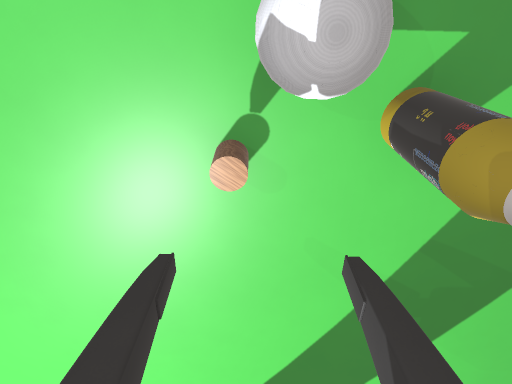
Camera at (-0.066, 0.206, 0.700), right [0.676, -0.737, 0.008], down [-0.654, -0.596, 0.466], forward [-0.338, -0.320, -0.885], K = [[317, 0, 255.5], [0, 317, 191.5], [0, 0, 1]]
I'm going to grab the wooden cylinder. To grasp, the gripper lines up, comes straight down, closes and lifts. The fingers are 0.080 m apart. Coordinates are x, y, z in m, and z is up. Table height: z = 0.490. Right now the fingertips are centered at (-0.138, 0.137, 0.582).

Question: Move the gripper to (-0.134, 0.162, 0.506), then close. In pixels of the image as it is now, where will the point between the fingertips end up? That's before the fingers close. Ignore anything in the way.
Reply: (233, 163)

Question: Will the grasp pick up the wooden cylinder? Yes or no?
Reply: Yes

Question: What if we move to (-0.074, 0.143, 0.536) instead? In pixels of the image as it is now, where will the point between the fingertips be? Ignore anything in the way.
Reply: (330, 130)

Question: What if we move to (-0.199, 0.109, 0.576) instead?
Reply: (222, 340)

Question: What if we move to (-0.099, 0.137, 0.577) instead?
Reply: (317, 205)

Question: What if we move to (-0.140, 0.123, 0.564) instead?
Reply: (274, 256)
